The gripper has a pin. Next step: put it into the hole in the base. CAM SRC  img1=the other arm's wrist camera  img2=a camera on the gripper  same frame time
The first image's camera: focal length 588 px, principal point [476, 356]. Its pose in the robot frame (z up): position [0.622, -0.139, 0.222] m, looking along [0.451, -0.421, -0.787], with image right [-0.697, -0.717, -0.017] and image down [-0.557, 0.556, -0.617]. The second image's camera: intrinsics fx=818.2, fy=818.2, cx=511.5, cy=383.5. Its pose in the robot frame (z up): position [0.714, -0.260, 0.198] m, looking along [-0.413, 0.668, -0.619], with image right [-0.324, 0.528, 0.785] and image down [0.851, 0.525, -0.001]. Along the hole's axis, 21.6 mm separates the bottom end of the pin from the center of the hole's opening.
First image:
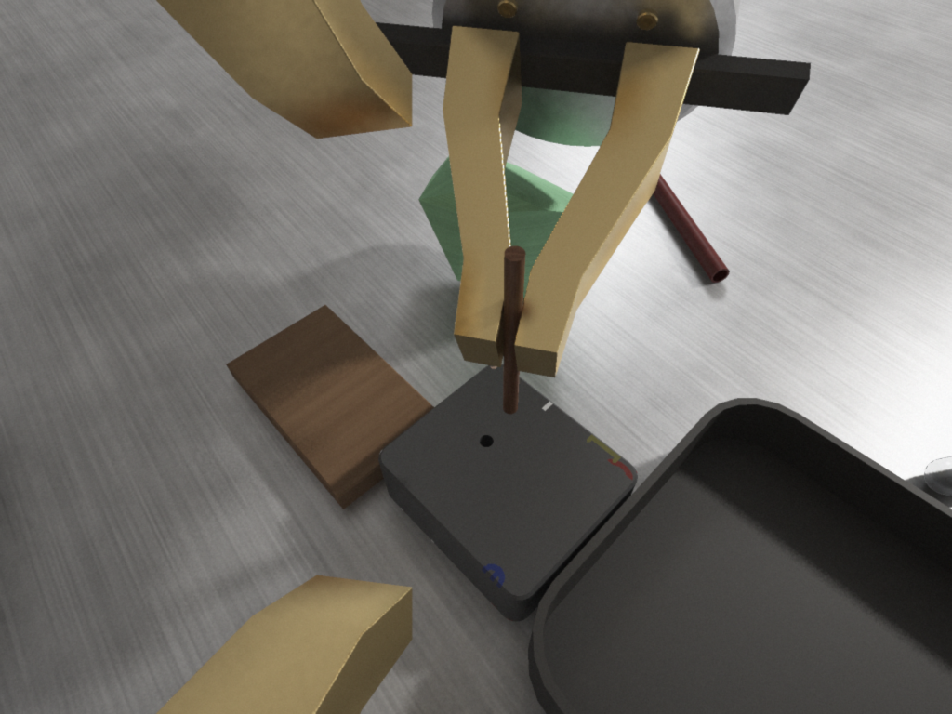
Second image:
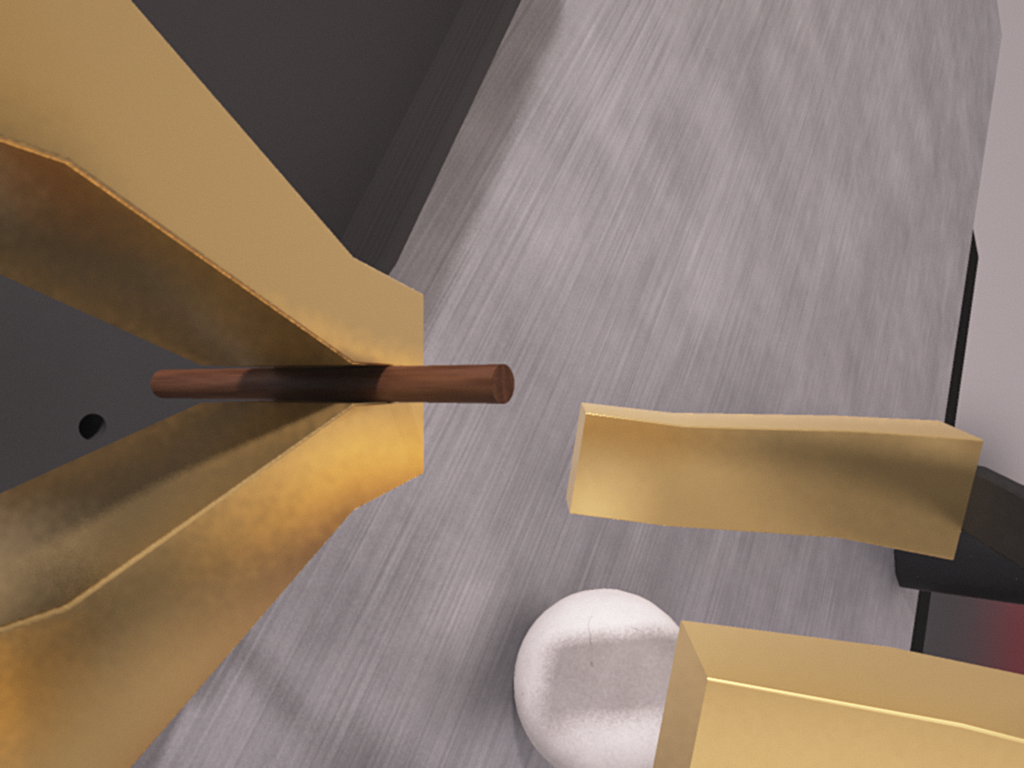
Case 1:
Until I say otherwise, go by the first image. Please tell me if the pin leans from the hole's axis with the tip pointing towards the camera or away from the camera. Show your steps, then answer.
If it were straight, the pin would be seen about 33° from end-on
It's seen about 30° from end-on
Its back end leans 33 - 30 = 3° towards the camera, so its tip points away from the camera
Answer: Away
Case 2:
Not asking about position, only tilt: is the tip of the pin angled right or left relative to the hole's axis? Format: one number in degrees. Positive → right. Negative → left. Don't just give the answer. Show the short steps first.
Tip at [510, 407]
50 mm back along its center line: [513, 288]
If it were straight, that would be at [517, 277]
The difference has a component of 3.4 px left
At about 4.79 px/mm, that's 3.4 / 4.79 = 0.7 mm
Its back end leans asin(0.7 / 50) = 1° that way, so its tip points right
Answer: 1
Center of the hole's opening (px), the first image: [486, 441]
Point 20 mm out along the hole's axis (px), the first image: [486, 405]
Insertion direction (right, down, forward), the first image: [0.02, 0.62, 0.79]
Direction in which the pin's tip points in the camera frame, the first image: [0.03, 0.57, 0.82]
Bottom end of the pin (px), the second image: [163, 383]
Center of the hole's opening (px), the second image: [92, 427]
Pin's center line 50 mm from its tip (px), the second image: [427, 383]
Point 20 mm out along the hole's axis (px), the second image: [156, 431]
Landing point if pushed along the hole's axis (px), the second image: [93, 384]
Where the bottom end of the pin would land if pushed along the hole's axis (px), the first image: [508, 446]
